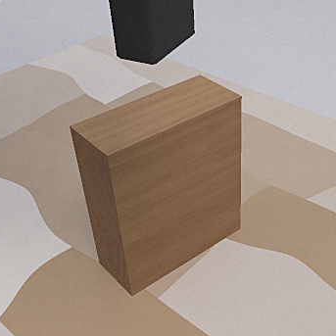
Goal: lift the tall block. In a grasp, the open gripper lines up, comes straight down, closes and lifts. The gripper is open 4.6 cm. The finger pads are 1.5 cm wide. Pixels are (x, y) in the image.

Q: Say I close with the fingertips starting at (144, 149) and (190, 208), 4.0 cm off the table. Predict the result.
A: It's held firmly, and lifts cleanly.
